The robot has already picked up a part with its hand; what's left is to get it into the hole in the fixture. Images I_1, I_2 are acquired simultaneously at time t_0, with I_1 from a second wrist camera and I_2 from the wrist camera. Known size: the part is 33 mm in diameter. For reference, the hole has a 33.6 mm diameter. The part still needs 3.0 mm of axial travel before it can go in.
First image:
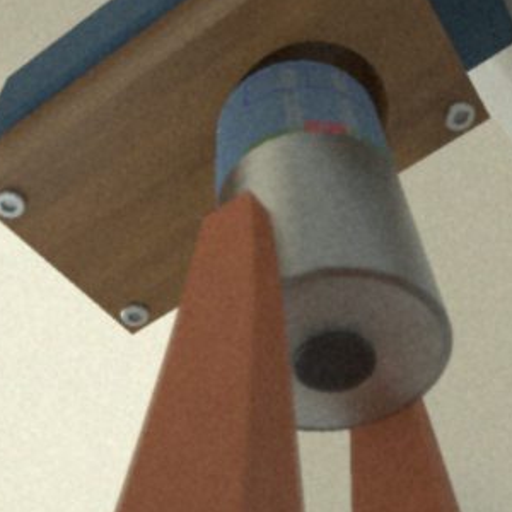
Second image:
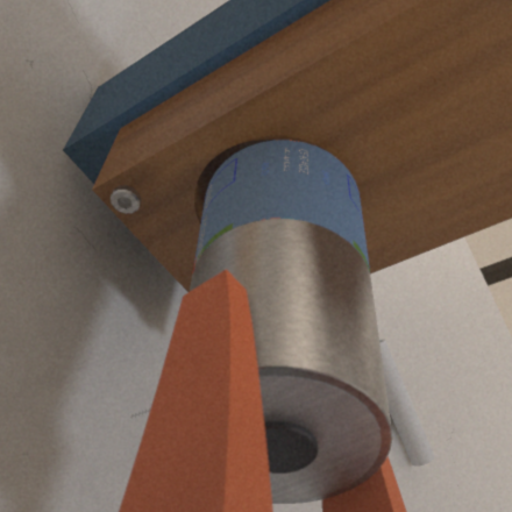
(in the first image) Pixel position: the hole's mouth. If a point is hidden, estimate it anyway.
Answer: [309, 119]
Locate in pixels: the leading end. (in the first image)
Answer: [297, 135]
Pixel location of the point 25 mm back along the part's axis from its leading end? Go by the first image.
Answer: [309, 206]
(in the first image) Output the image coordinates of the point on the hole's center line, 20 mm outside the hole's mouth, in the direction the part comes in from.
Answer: [325, 167]
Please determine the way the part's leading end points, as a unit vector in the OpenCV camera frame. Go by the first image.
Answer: [-0.06, -0.61, 0.79]
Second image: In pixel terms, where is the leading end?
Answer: [282, 209]
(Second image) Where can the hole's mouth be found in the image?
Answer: [270, 207]
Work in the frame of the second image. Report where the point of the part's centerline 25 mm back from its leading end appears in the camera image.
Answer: [281, 285]
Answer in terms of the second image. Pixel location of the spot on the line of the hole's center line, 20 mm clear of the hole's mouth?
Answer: [261, 267]
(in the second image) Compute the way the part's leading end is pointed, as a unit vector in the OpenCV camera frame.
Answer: [0.04, -0.67, 0.74]
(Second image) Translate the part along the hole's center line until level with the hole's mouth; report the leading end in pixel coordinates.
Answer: [283, 200]
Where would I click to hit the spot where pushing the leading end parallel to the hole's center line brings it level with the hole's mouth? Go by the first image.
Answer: [295, 128]
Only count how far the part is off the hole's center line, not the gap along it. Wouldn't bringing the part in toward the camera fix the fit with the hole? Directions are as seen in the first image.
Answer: Yes
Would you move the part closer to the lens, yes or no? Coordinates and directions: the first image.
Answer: Yes
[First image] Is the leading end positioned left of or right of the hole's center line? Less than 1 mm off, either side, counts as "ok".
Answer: Left
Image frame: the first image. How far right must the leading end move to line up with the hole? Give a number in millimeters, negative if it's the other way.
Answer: +3.3
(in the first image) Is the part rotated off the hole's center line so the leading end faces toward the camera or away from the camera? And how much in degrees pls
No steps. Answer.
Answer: Toward, 1 deg
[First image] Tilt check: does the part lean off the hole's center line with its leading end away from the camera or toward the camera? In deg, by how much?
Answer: Toward, 1 deg
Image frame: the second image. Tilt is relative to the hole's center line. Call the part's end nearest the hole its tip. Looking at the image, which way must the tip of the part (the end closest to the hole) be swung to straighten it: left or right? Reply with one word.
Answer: right
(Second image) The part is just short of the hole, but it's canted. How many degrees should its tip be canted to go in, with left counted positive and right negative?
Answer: -3°
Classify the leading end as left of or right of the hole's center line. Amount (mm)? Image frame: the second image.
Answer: Right, 2.7 mm
